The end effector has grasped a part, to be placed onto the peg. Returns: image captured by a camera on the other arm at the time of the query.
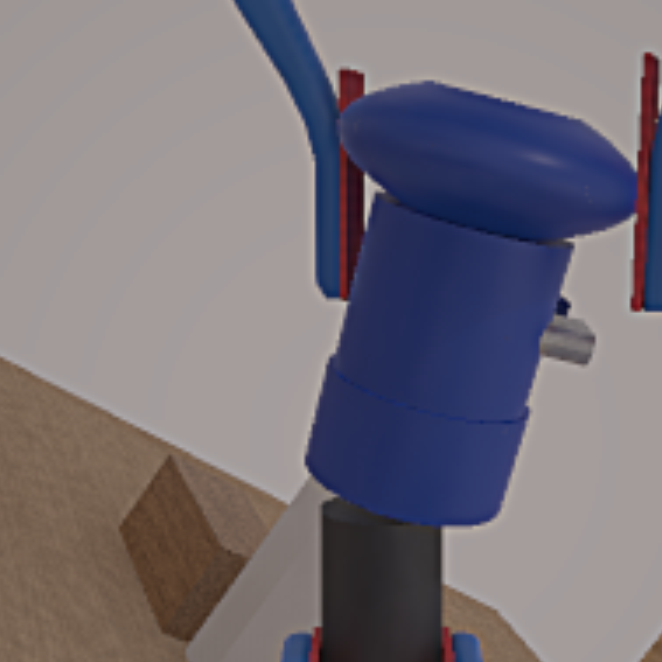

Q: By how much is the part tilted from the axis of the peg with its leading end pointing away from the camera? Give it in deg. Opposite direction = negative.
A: 6
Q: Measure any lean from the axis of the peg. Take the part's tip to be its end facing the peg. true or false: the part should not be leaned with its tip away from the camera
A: true
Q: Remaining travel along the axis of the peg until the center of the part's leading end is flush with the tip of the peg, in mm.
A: 3.7 mm
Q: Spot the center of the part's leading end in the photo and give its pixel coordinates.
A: x=402, y=483
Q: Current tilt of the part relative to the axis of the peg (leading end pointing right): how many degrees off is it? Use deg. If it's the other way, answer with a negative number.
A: -14
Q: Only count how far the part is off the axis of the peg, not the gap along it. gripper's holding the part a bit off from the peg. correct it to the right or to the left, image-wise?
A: to the left
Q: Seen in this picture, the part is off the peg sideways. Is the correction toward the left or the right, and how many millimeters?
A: Toward the left, 2.9 mm
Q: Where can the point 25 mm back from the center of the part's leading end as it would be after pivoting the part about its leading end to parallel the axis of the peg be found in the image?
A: x=403, y=299
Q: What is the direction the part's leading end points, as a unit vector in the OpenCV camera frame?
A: [-0.24, 0.92, 0.31]
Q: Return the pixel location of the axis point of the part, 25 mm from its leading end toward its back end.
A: x=450, y=308
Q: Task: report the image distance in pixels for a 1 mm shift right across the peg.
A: 7.2
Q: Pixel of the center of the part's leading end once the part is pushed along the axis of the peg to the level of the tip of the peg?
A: x=402, y=509
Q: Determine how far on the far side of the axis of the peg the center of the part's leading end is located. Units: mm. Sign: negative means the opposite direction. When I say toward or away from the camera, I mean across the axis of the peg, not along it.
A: -0.8
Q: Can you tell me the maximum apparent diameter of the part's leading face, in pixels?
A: 202
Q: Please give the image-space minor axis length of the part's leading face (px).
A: 69
